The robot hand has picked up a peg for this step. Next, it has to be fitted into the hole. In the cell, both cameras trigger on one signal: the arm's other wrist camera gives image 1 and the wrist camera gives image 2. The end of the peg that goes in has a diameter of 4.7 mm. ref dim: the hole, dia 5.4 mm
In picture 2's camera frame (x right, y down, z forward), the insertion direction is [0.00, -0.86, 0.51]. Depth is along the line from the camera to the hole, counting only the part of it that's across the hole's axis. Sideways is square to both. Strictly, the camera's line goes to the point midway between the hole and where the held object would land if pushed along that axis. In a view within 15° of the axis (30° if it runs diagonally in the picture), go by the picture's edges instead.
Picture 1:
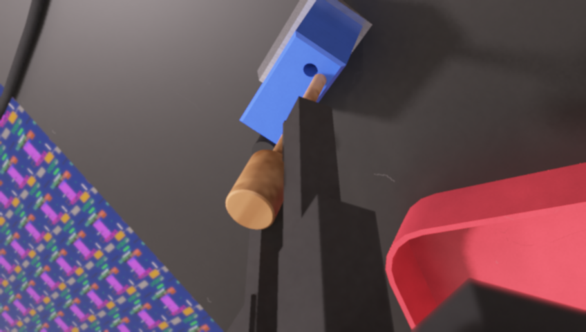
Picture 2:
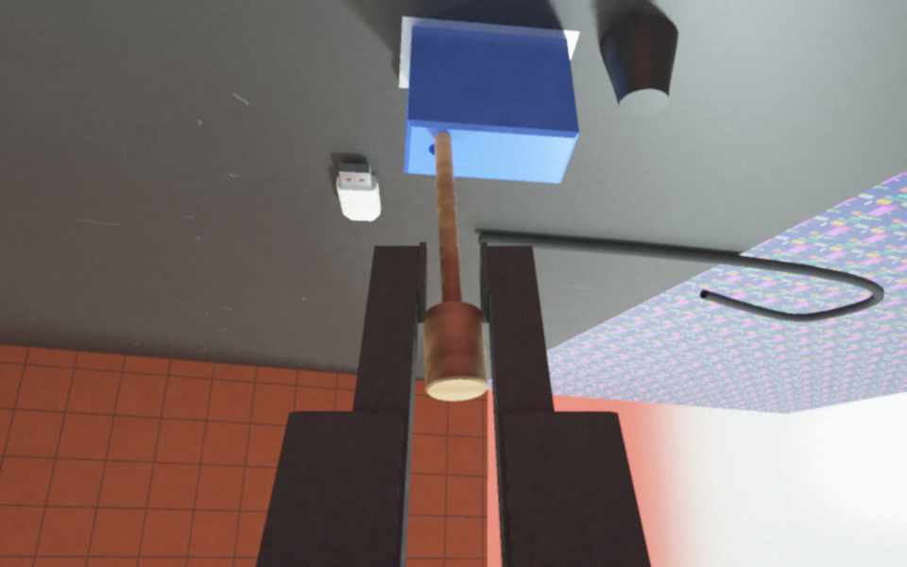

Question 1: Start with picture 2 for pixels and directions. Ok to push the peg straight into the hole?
Not yet. Tilt the peg's rear end 2.9° left, pivoting on its tip. Move the peg 1.2 mm left and 4.7 mm to the far side. Then slide it straight in.
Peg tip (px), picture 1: [320, 79]
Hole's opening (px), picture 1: [310, 70]
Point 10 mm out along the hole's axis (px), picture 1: [303, 82]
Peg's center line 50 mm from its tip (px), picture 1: [276, 161]
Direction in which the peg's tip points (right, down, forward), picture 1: [0.30, -0.59, 0.75]
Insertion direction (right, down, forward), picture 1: [0.26, -0.57, 0.78]
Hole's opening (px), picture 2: [438, 149]
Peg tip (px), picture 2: [442, 138]
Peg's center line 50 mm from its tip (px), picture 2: [452, 302]
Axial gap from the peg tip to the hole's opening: 0.3 mm
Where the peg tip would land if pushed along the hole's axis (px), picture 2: [442, 137]
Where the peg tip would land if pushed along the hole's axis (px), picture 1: [320, 79]
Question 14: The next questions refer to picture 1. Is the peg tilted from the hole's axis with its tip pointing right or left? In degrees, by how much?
Right, 1.0°
